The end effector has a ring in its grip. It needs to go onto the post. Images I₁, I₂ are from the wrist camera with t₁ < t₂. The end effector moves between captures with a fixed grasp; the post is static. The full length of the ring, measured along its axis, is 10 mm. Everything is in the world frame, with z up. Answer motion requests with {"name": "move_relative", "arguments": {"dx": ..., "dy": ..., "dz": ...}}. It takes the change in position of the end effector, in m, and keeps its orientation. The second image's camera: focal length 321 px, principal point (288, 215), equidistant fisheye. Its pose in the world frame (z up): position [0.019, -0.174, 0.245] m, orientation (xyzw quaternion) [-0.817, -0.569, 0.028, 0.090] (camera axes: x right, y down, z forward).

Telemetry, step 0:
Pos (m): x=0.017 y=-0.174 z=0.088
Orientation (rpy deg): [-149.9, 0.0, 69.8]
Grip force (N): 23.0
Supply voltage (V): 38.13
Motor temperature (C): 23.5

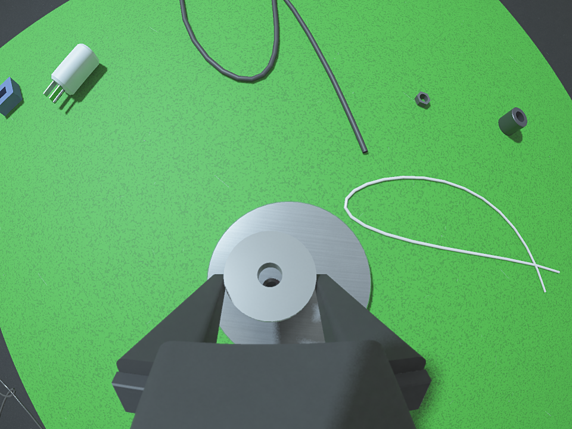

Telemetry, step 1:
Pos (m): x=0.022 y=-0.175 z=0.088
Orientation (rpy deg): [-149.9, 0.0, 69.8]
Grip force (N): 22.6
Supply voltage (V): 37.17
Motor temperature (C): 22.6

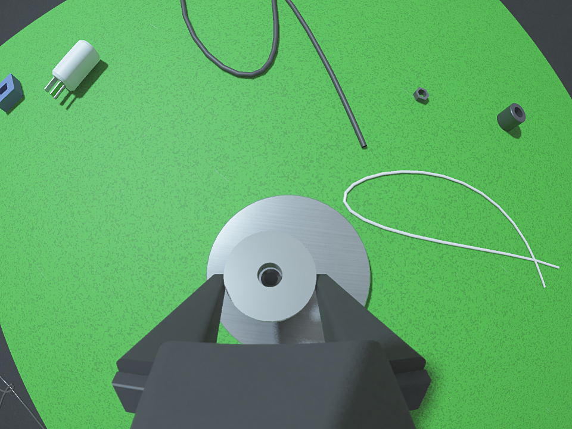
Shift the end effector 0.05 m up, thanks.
{"name": "move_relative", "arguments": {"dx": 0.000, "dy": 0.000, "dz": 0.050}}
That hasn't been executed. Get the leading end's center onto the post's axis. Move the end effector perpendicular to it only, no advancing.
{"name": "move_relative", "arguments": {"dx": 0.000, "dy": 0.000, "dz": 0.000}}
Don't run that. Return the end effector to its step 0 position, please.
{"name": "move_relative", "arguments": {"dx": -0.005, "dy": 0.001, "dz": 0.000}}
